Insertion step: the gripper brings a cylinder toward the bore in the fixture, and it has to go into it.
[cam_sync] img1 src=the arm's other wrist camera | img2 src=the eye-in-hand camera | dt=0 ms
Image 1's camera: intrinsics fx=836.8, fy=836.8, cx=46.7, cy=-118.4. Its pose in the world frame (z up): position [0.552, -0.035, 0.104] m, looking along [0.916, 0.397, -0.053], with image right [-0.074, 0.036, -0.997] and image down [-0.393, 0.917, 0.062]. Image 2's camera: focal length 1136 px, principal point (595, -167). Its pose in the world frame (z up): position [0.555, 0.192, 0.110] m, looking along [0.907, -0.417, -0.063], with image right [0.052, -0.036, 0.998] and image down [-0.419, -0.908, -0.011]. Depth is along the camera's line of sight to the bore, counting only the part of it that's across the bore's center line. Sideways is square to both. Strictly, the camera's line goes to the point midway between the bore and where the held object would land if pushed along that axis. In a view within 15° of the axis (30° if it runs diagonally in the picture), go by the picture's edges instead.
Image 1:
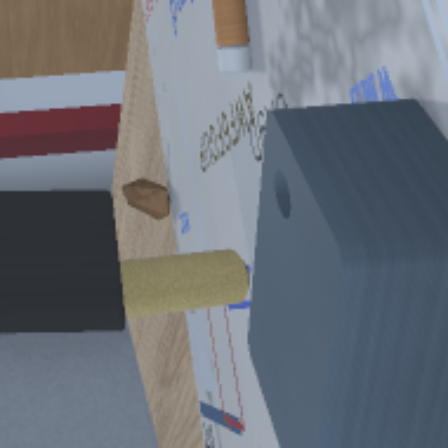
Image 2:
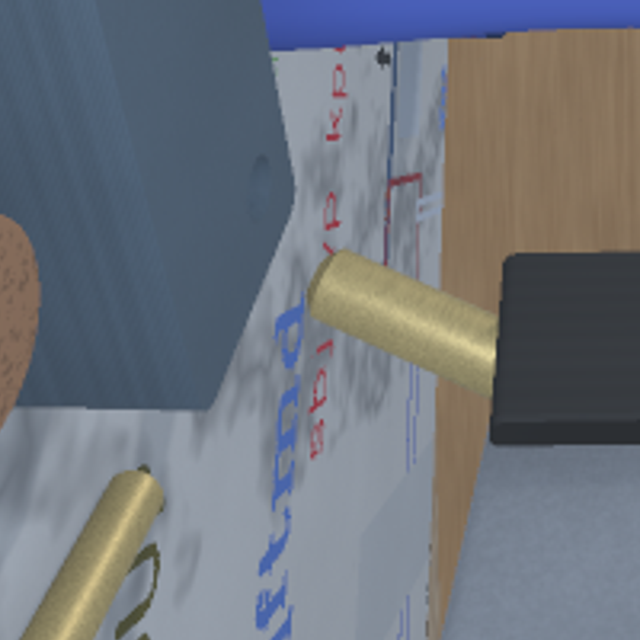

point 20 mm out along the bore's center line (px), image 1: (179, 202)
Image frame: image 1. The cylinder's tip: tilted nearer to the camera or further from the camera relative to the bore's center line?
further
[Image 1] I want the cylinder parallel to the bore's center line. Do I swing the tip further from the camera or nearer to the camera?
nearer
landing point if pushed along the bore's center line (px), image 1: (313, 268)
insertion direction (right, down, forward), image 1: [1.00, -0.06, 0.05]
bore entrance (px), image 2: (259, 189)
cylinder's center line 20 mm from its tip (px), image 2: (467, 345)
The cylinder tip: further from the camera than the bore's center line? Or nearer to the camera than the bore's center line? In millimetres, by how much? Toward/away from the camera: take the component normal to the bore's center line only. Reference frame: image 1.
nearer, 10 mm
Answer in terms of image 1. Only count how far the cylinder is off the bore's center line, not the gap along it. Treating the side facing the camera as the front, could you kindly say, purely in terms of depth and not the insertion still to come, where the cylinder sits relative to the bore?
In front of it
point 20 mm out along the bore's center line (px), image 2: (404, 190)
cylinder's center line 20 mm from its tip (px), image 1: (138, 287)
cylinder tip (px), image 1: (240, 274)
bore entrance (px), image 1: (282, 193)
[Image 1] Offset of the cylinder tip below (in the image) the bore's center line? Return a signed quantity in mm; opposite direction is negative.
13
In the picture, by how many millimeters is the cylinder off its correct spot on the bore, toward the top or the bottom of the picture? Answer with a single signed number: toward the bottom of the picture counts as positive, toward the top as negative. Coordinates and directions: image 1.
+13 mm
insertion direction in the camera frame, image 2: [-1.00, 0.01, 0.06]
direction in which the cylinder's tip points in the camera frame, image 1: [0.92, 0.08, 0.38]
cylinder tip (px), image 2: (318, 277)
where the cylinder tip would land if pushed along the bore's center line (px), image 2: (214, 276)
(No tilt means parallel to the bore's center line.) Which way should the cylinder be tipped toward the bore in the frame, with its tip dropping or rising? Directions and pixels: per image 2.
dropping
